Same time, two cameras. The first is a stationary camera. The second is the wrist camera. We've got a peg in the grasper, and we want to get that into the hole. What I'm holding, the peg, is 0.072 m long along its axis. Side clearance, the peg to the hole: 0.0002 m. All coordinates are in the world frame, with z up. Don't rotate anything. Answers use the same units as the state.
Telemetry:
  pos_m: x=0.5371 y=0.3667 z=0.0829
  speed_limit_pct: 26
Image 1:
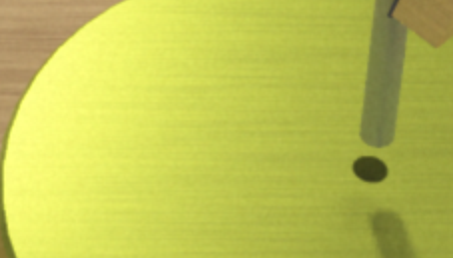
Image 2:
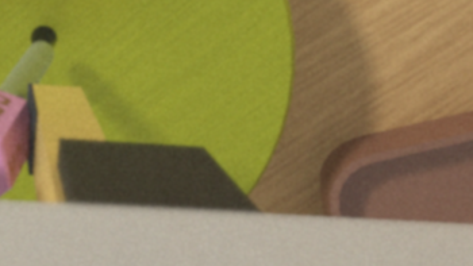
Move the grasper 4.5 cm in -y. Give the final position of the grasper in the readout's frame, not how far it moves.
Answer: x=0.5371 y=0.3217 z=0.0829
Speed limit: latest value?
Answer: 26%
